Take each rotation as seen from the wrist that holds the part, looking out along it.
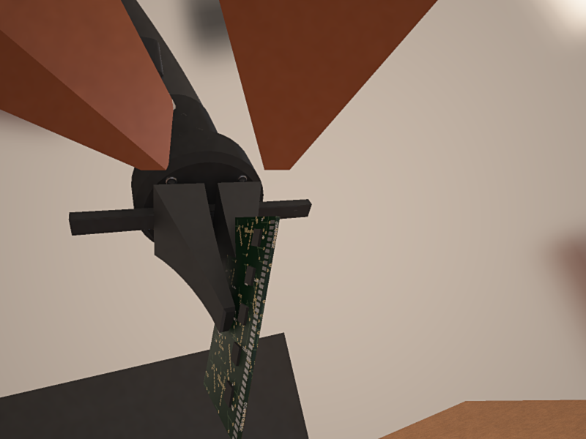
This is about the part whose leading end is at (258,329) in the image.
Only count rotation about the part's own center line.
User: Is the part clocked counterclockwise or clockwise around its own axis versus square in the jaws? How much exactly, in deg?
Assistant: Counterclockwise, 15°
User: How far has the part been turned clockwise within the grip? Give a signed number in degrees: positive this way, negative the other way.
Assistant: -15
